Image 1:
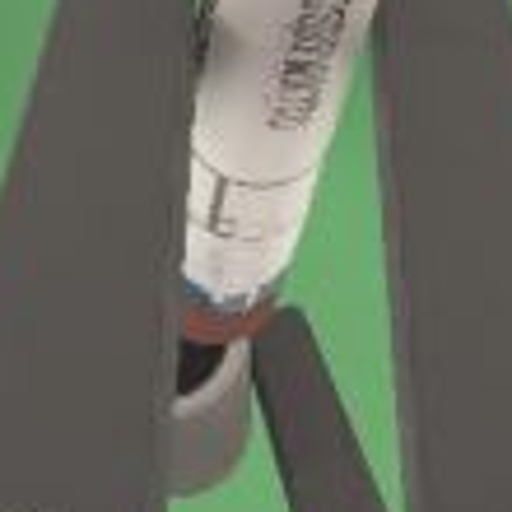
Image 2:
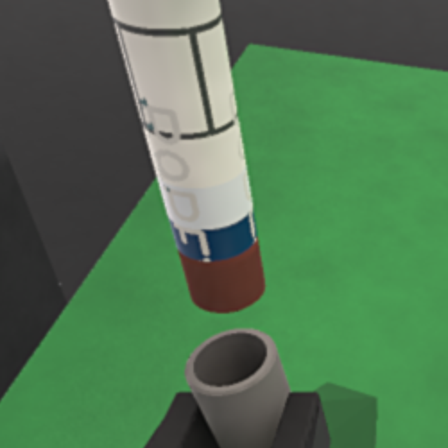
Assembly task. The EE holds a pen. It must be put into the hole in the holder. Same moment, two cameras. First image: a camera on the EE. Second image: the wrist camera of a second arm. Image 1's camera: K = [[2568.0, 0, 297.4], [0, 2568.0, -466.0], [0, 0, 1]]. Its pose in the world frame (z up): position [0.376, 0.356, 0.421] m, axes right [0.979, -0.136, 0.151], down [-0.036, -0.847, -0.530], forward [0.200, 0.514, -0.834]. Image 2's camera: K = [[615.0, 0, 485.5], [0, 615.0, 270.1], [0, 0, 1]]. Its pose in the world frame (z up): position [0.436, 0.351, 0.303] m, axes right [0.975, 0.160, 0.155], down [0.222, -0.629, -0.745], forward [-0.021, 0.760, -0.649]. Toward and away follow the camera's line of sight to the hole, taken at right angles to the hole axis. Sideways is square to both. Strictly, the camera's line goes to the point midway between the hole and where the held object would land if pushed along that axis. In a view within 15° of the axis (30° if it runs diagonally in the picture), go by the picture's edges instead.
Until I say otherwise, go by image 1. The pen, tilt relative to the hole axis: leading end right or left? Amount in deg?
6° left
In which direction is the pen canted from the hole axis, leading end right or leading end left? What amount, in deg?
6° left
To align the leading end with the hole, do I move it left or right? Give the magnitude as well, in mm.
4.2 mm left
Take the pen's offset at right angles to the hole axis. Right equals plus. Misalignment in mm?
4.2 mm
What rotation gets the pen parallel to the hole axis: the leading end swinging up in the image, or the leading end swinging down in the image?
up
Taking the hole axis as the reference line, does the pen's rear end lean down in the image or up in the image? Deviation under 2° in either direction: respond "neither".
up
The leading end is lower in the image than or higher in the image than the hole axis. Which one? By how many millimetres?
0.0 mm
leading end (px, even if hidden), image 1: (213, 283)
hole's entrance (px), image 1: (161, 330)
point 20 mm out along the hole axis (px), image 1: (148, 261)
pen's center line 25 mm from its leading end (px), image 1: (244, 166)
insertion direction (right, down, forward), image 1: [0.00, 0.50, 0.87]
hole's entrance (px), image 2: (230, 358)
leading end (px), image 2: (229, 294)
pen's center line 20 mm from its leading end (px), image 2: (199, 157)
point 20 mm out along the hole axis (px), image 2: (186, 251)
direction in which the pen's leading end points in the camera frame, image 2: [-0.11, 0.76, 0.64]
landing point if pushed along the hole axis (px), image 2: (256, 364)
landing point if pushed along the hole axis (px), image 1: (218, 329)
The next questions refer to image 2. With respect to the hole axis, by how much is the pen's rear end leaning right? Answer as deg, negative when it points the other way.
6
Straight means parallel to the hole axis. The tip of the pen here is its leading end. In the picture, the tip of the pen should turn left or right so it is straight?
right
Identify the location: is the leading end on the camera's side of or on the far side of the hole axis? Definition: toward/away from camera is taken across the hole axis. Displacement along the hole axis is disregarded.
camera's side
